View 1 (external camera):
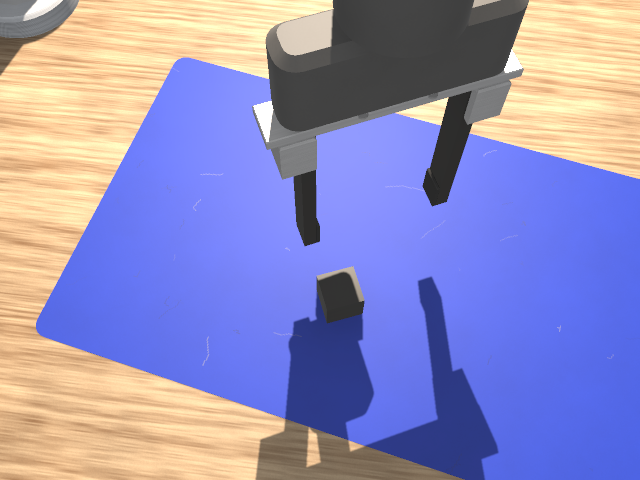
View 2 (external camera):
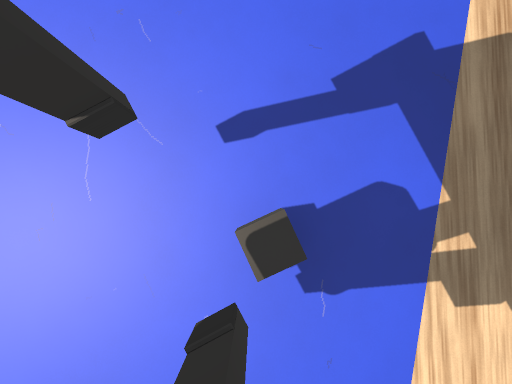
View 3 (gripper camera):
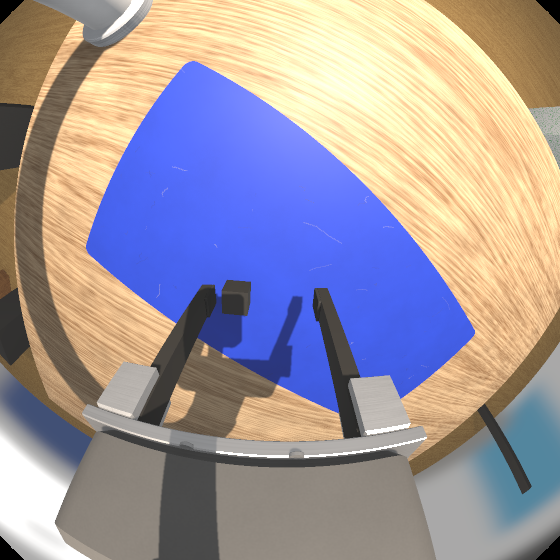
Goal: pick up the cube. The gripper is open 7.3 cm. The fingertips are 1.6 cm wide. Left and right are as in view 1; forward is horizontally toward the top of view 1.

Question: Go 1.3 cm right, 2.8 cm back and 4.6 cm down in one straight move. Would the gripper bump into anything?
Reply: Yes
